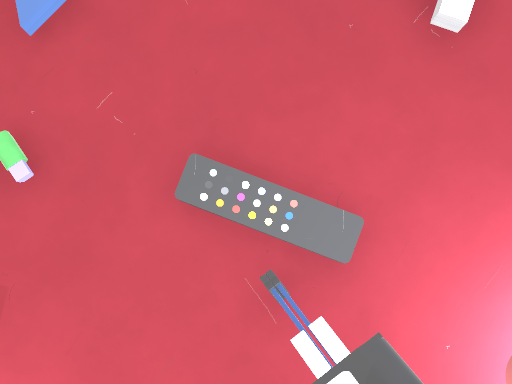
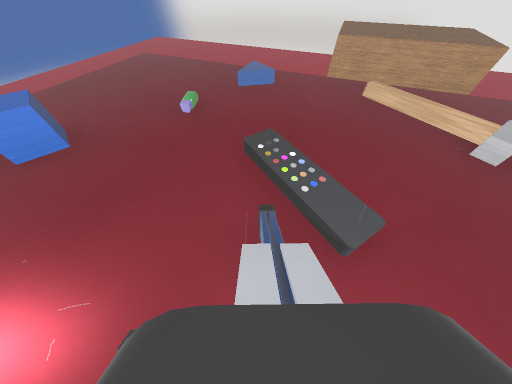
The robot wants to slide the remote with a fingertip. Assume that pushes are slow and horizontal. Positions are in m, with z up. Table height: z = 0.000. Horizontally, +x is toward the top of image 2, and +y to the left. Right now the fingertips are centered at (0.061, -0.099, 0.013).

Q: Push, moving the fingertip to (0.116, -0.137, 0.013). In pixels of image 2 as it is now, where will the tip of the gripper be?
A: (298, 174)

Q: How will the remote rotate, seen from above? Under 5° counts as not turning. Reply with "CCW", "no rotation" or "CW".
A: no rotation

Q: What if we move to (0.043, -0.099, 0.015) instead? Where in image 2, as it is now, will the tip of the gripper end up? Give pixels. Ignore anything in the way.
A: (266, 235)
